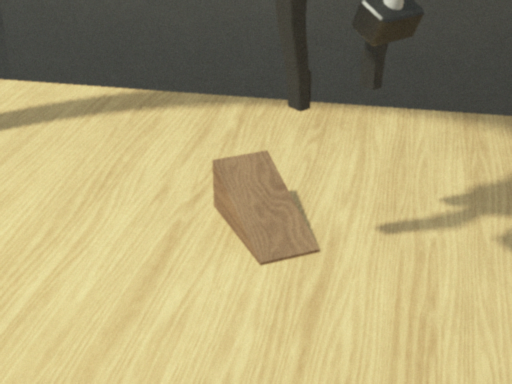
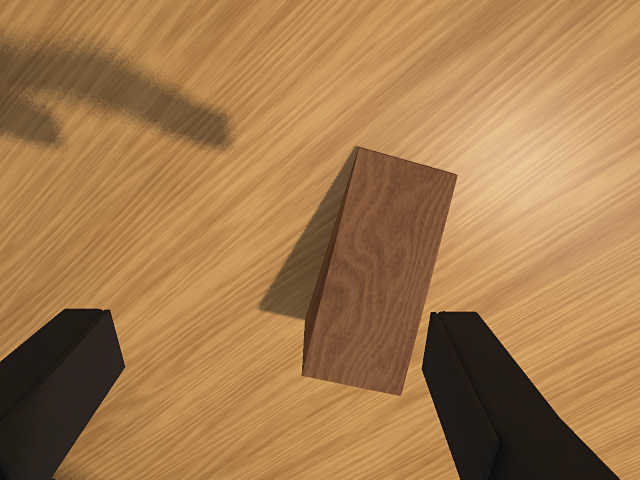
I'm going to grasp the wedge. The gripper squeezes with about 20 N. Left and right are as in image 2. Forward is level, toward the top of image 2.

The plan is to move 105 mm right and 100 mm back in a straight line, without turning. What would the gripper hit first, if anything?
Nothing
